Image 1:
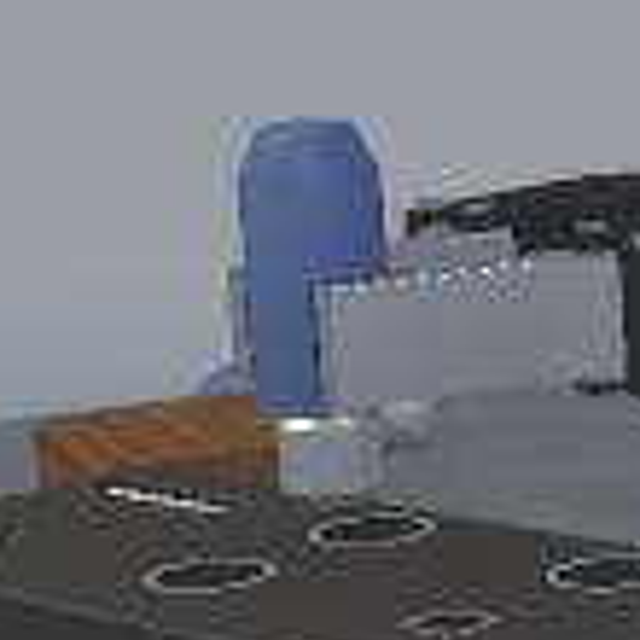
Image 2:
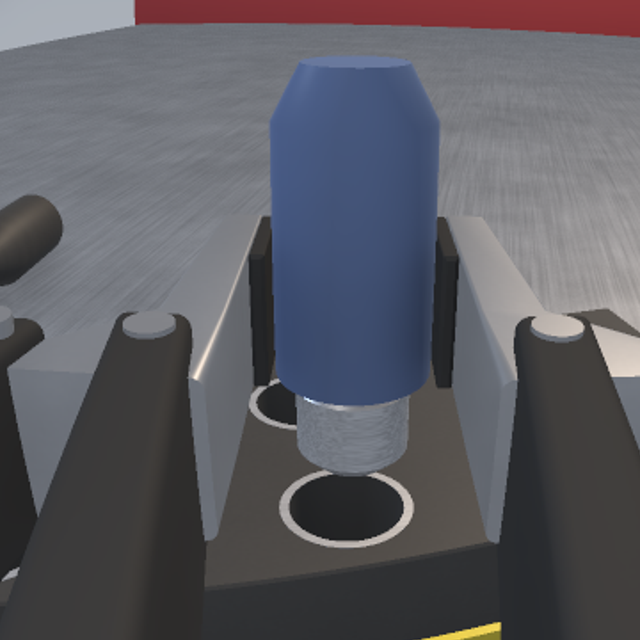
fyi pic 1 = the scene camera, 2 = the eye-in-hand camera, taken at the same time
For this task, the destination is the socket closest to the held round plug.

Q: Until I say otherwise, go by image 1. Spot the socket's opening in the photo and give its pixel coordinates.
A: (371, 530)
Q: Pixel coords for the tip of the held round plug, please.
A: (335, 499)
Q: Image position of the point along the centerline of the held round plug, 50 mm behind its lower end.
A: (306, 152)
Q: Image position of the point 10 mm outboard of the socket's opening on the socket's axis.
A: (365, 463)
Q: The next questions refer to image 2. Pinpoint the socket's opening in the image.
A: (346, 505)
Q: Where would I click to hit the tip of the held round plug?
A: (352, 455)
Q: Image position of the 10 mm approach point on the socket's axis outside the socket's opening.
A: (346, 446)
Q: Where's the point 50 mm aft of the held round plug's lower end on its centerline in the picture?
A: (355, 95)
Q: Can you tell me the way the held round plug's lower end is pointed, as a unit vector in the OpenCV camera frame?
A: [-0.01, 0.96, 0.29]
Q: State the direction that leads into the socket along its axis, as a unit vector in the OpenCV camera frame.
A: [-0.01, 0.96, 0.29]
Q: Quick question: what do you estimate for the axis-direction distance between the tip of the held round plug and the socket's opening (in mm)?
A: 5.3 mm
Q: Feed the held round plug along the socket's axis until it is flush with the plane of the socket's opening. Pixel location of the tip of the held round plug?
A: (352, 485)
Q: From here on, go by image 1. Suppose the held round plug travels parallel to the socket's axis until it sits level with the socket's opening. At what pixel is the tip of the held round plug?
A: (338, 535)
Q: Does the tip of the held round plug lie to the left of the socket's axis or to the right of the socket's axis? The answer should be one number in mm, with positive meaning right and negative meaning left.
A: -4.8
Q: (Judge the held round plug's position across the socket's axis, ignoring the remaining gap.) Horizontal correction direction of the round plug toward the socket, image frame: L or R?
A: R
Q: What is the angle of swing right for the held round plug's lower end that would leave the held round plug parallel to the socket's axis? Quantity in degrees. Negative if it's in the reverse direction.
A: 0
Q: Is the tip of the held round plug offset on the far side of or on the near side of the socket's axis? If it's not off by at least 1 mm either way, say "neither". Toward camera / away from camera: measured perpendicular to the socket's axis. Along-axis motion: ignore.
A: Near side
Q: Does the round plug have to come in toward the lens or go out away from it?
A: out
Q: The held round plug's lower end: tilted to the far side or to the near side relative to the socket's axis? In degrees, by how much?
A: 0°
